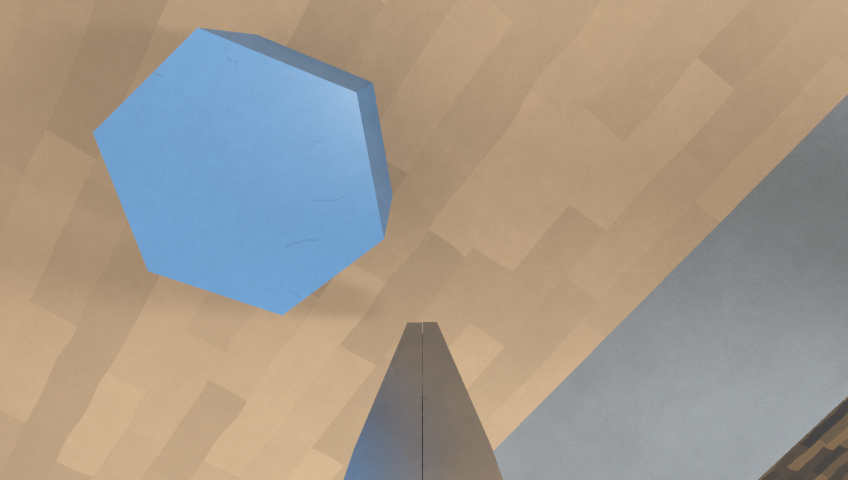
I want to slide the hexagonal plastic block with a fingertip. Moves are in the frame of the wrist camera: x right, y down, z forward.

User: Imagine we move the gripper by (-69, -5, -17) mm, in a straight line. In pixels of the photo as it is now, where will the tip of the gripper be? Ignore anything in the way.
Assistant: (143, 328)

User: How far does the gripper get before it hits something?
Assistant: All the way
